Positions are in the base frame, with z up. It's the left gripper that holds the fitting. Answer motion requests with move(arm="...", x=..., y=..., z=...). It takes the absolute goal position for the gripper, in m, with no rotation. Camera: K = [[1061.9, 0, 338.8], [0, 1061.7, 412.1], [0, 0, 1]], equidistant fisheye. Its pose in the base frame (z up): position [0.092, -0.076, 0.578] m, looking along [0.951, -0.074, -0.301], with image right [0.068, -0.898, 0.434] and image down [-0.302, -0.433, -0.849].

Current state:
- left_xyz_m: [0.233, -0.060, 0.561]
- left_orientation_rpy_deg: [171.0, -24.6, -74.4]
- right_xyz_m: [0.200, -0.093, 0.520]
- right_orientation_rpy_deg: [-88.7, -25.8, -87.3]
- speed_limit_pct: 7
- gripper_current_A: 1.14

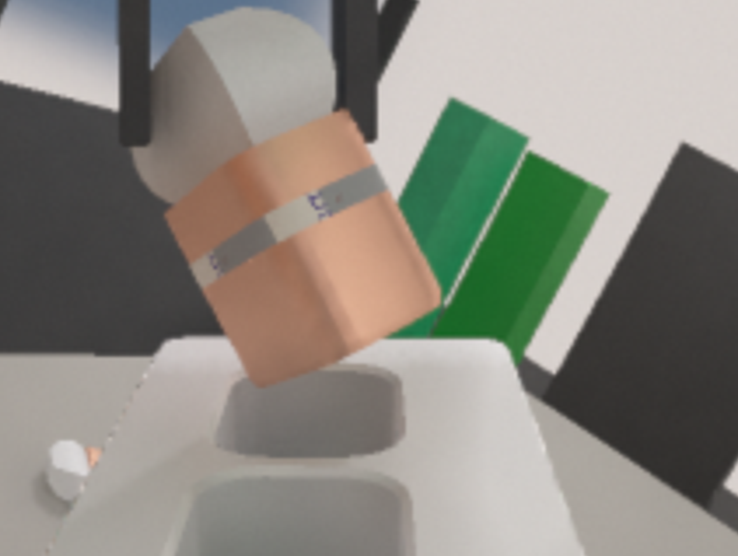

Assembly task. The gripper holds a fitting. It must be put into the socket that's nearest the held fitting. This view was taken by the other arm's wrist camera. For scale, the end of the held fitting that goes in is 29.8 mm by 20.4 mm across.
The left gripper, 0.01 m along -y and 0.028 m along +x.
move(arm="left", x=0.261, y=-0.070, z=0.561)
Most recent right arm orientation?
[-88.7, -25.8, -87.3]
